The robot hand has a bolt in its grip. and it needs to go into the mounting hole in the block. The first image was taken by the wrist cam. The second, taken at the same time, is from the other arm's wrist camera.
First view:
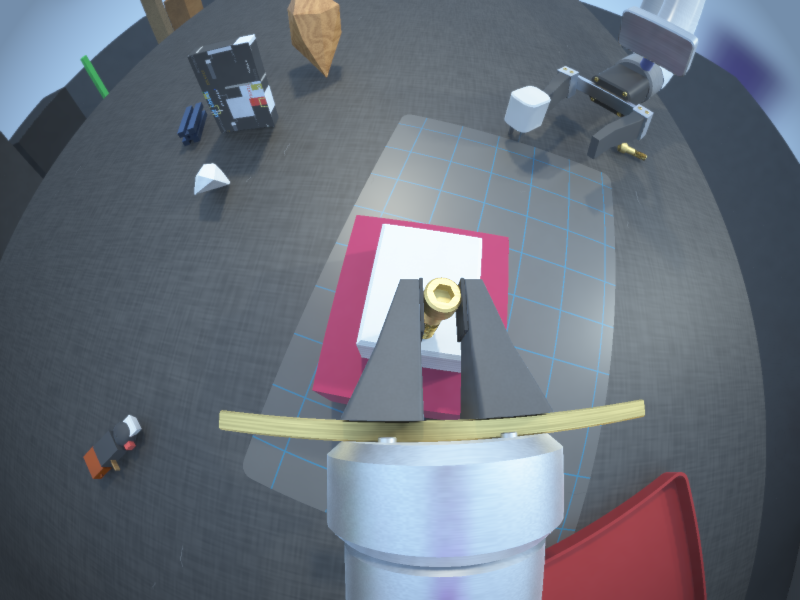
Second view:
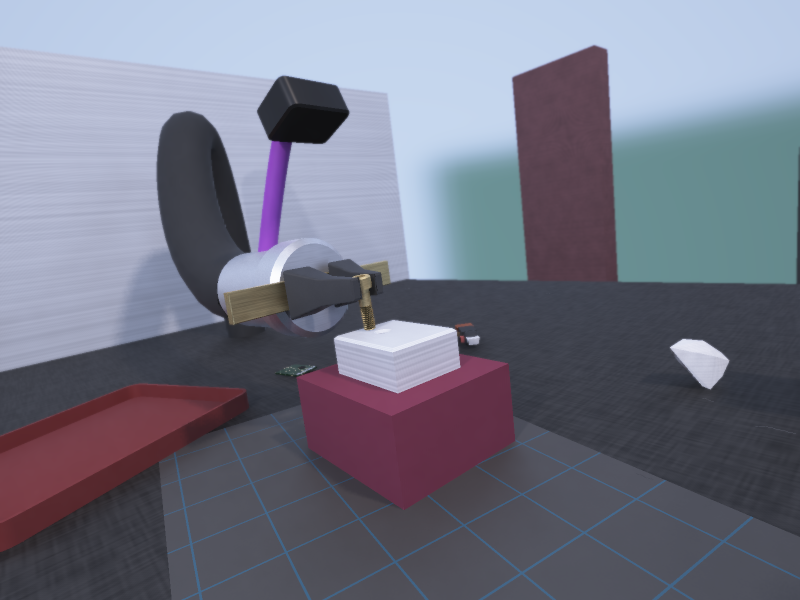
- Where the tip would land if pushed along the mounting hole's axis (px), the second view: x=370, y=329
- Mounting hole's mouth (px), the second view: x=383, y=331

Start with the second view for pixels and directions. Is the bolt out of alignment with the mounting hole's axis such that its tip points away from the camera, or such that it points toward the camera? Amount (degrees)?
5° away

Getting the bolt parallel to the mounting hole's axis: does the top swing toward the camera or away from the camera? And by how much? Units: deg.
5° away
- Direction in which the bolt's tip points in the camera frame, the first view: [-0.10, 0.43, 0.90]
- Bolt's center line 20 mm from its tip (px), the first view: x=434, y=311

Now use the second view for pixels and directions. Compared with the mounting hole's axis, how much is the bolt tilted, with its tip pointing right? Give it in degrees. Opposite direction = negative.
3
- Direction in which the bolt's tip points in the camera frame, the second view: [0.16, 0.95, 0.26]
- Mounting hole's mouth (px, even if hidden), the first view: x=426, y=303
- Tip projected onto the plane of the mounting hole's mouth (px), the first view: x=424, y=331
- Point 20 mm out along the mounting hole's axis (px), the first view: x=430, y=282

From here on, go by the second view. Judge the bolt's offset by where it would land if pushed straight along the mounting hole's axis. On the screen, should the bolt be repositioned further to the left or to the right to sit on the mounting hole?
It should be repositioned further to the right.

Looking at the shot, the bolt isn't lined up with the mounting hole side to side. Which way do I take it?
Right
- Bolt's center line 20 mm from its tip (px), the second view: x=364, y=298
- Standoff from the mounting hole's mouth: 0.0008 m
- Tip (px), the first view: x=424, y=330

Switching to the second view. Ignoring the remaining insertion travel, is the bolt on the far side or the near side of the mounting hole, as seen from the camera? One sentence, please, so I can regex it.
It is on the far side.

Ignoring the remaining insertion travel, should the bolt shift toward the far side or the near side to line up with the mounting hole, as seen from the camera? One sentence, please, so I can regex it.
It should shift toward the near side.
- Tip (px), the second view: x=370, y=328
